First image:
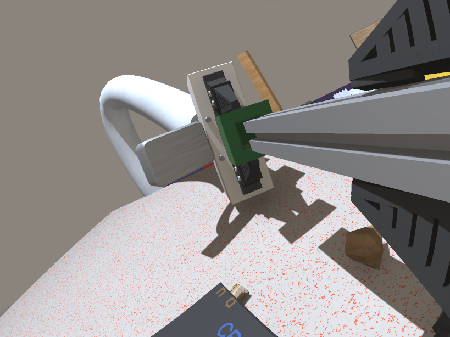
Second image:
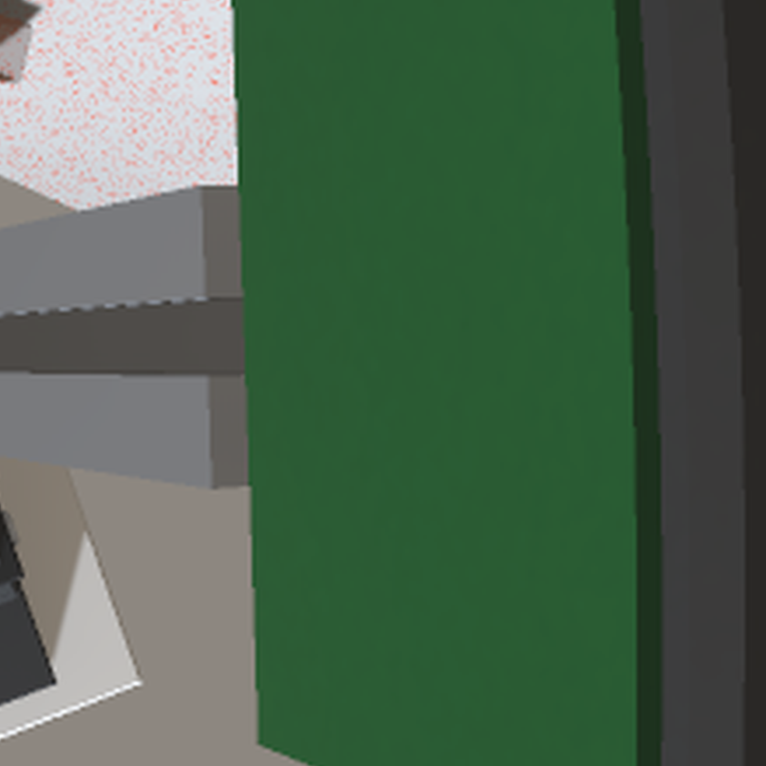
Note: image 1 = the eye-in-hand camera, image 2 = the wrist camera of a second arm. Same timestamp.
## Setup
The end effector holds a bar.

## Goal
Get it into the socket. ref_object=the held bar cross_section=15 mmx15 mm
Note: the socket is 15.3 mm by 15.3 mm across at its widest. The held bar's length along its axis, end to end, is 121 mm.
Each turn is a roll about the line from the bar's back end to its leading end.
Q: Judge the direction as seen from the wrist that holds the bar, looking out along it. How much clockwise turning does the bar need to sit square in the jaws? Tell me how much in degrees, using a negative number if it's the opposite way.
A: 18
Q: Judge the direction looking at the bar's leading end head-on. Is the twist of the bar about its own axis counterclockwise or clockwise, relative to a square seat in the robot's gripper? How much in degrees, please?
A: Clockwise, 18 degrees
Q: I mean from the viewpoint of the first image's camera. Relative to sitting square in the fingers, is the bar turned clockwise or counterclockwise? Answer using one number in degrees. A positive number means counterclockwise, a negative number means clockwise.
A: 18
